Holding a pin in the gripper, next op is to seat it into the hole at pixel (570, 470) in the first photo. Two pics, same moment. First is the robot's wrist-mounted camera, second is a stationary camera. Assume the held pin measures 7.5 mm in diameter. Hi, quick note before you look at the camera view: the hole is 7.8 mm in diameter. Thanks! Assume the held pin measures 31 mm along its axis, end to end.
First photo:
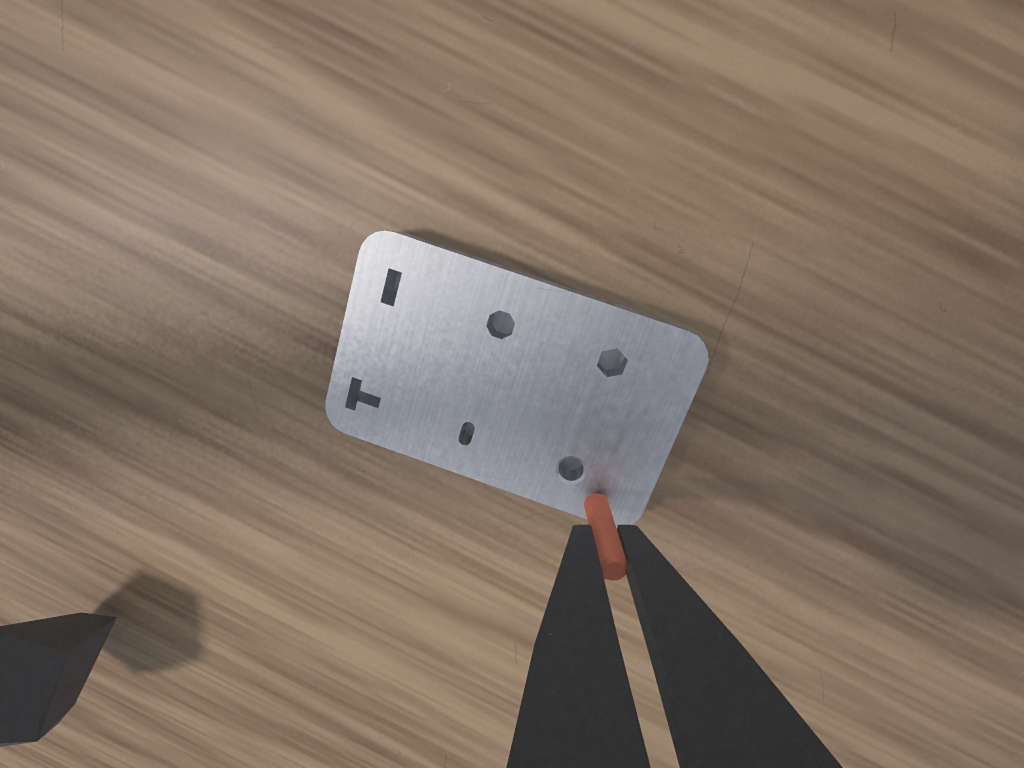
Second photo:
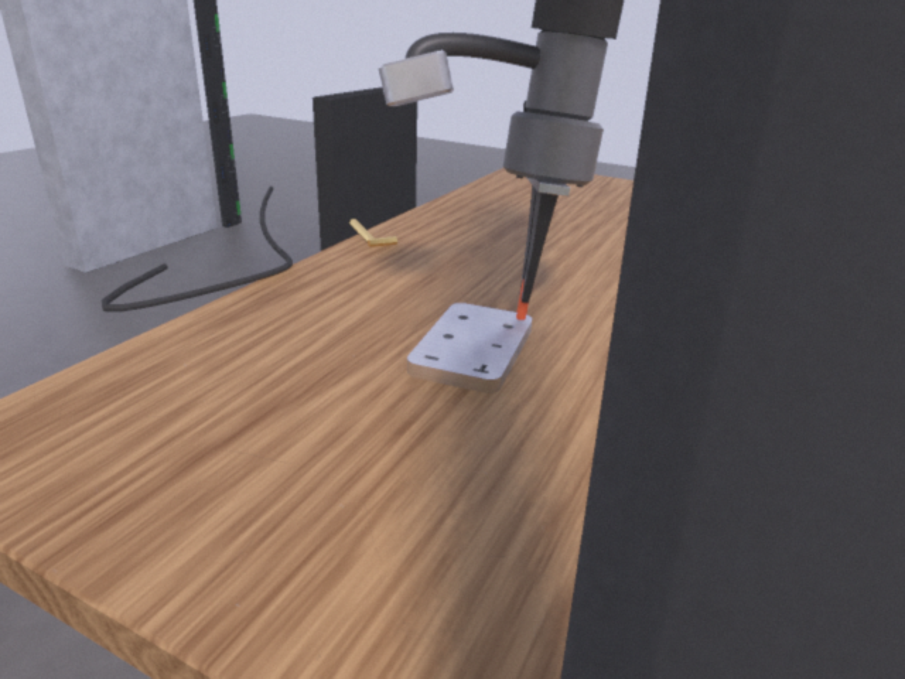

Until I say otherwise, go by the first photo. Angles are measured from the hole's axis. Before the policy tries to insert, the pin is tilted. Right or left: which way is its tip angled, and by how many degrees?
Left, 7.5 degrees

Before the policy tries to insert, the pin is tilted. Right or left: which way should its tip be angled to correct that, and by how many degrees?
Right, 7.5 degrees

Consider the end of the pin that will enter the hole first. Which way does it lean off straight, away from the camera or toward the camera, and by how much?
Toward the camera, 5.6°

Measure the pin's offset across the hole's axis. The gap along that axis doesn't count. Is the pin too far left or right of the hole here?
right

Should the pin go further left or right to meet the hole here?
left

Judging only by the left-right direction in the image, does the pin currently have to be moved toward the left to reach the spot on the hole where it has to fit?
Yes

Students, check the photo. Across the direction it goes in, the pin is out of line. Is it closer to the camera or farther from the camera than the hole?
Farther

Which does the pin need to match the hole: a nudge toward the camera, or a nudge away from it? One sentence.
It needs a nudge toward the camera.
